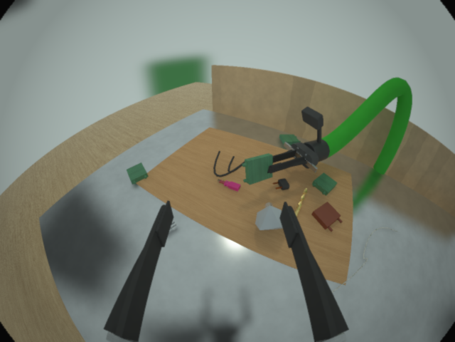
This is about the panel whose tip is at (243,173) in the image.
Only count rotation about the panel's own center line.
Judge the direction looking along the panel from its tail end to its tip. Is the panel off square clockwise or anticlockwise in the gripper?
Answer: Clockwise
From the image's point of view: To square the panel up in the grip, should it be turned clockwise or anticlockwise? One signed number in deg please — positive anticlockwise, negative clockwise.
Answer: -20
